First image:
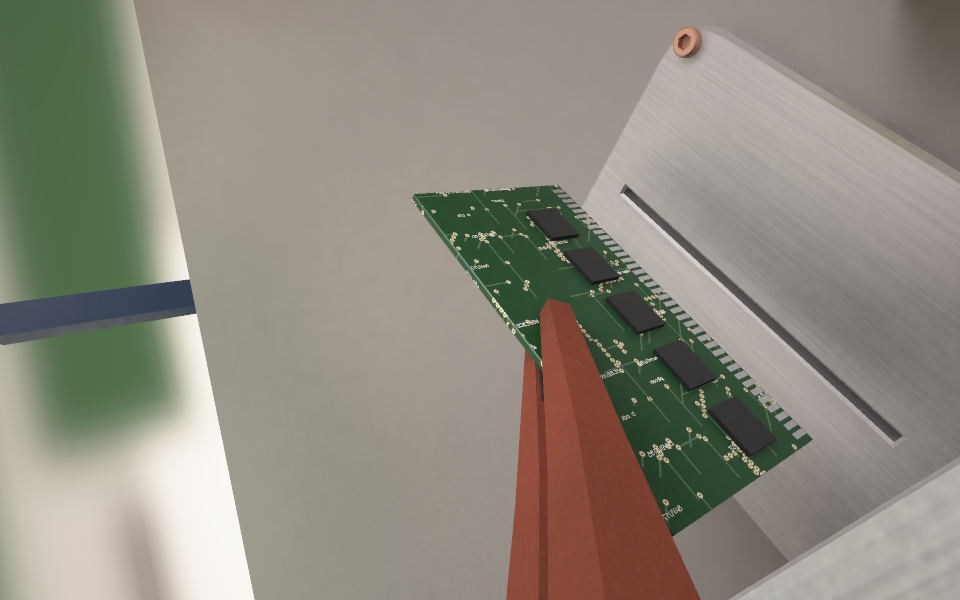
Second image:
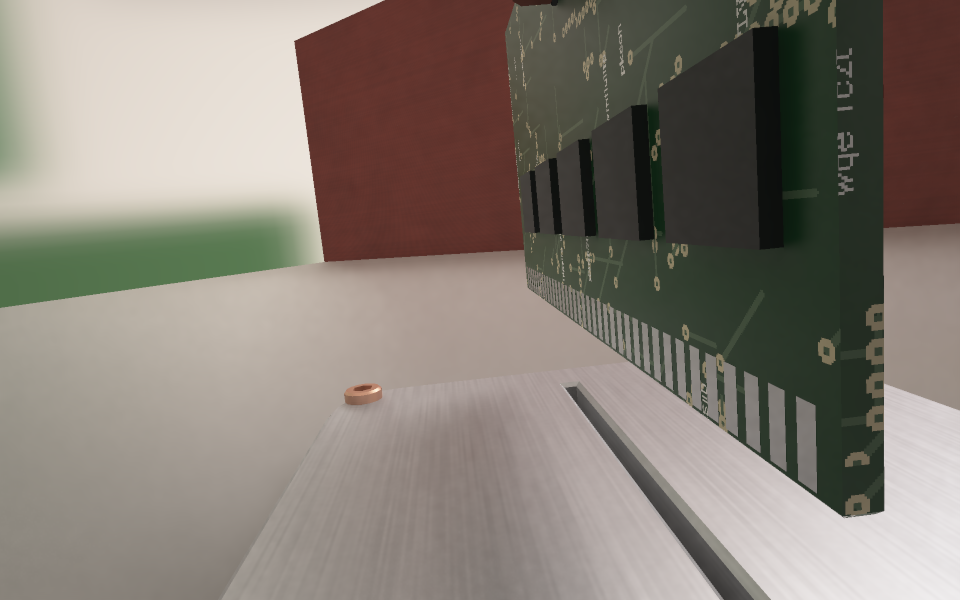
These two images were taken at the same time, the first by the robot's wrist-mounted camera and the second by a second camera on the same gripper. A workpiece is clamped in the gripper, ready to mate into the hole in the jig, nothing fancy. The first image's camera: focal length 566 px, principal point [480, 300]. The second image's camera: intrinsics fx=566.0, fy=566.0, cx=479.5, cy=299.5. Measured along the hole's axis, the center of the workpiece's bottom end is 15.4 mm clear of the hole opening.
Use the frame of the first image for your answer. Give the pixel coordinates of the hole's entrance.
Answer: [738, 295]
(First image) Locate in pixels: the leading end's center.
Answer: [663, 293]
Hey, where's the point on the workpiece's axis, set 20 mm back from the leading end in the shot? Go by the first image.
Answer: [602, 310]
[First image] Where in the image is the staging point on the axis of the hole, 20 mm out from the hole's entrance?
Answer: [686, 311]
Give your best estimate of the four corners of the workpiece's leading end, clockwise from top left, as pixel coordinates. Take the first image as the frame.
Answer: [563, 188], [805, 431], [799, 436], [560, 194]
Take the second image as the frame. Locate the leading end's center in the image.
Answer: [590, 328]
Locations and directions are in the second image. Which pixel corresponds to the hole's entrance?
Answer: [661, 496]
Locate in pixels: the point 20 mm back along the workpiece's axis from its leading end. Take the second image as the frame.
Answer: [575, 134]
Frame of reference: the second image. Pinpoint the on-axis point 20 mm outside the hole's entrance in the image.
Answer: [649, 289]
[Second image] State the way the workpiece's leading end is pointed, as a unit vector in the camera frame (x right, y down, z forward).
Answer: [0.10, 0.99, 0.14]
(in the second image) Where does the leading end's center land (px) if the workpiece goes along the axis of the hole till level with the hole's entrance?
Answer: [600, 466]
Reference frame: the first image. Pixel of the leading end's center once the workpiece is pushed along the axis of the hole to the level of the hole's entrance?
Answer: [703, 283]
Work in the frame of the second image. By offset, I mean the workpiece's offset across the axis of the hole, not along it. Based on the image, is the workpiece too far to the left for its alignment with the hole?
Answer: Yes
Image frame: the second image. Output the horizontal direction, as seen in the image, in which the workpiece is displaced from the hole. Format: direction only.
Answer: left
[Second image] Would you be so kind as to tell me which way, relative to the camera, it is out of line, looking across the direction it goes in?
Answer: Away from the camera
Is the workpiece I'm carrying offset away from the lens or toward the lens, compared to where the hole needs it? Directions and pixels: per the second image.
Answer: It's offset away from the lens.
